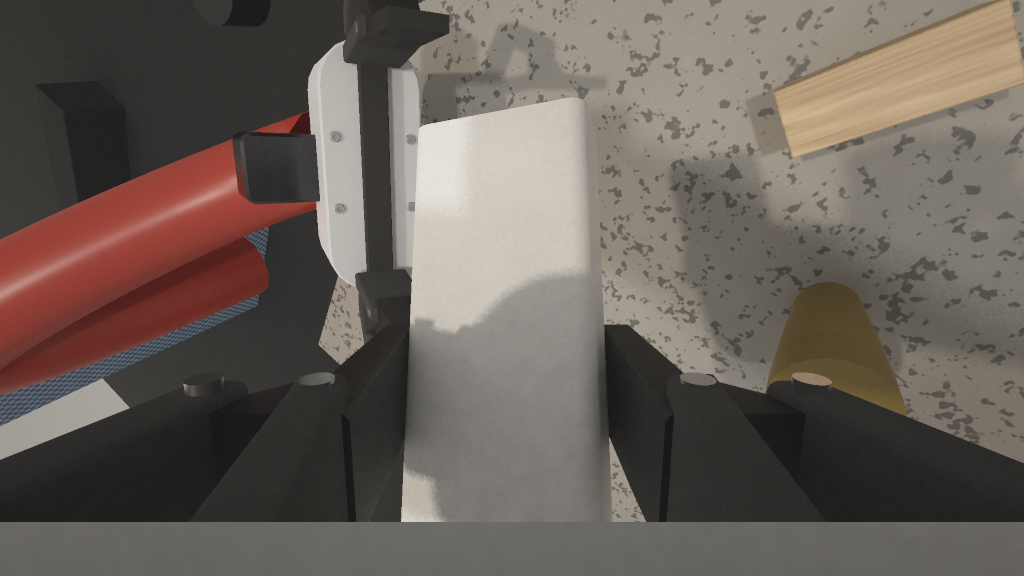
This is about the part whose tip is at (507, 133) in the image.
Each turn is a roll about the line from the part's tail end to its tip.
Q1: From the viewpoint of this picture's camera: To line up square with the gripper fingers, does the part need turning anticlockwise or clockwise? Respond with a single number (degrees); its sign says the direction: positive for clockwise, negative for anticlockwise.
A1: 18

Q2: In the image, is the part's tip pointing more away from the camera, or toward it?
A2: Away

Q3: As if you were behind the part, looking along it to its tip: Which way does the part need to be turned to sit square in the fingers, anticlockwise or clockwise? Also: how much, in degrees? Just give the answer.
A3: 18 degrees clockwise

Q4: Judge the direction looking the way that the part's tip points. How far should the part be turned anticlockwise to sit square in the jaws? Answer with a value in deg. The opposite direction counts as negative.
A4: -18
